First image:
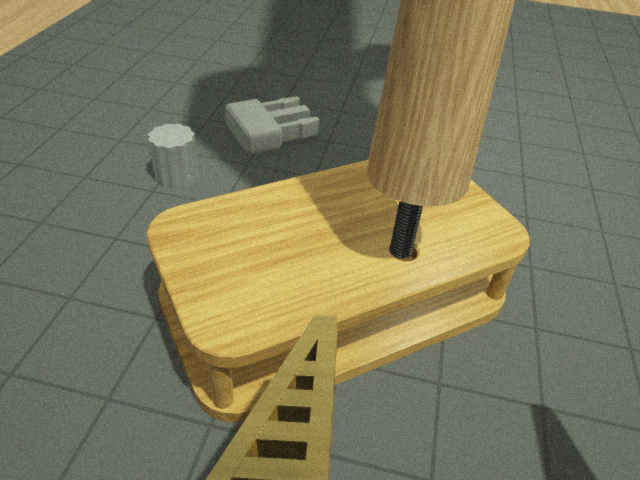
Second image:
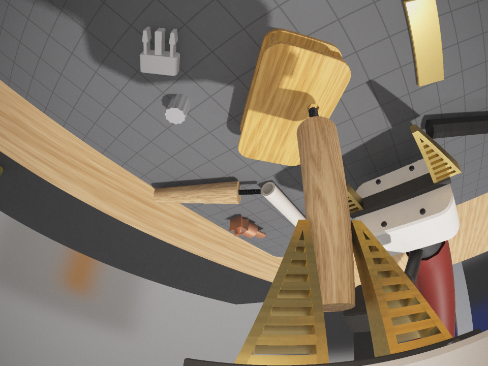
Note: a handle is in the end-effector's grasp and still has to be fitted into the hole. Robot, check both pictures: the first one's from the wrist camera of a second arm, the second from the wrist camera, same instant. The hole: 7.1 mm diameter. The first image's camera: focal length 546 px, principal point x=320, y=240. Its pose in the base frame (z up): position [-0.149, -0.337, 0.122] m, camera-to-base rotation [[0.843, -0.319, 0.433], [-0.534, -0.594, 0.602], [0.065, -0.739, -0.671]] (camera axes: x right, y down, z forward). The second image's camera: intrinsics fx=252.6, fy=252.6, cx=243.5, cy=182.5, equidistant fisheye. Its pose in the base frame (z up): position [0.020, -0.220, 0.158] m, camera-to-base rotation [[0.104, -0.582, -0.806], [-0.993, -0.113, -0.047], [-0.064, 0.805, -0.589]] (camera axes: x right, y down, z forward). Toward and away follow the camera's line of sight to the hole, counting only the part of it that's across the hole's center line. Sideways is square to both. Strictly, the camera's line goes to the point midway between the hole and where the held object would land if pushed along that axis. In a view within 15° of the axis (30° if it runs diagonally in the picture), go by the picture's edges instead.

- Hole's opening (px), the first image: x=404, y=250
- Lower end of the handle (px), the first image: x=400, y=251
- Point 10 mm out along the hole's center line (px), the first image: x=411, y=220
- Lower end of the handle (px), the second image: x=313, y=110
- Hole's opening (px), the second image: x=313, y=108
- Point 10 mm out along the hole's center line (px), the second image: x=315, y=118
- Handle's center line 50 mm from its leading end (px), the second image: x=322, y=167
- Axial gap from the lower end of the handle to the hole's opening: 0.03 cm
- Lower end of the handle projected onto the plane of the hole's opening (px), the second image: x=312, y=110
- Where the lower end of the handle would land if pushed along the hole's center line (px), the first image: x=400, y=252

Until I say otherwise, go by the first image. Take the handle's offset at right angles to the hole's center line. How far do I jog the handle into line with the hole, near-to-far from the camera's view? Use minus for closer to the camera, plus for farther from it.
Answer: +1.2 mm

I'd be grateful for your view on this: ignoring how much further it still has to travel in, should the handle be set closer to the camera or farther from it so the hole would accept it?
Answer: farther

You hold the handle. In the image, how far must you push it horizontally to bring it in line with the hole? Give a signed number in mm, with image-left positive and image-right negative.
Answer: -0.9 mm

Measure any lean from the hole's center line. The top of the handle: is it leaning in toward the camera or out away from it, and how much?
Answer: Out away from the camera, 3.7 degrees
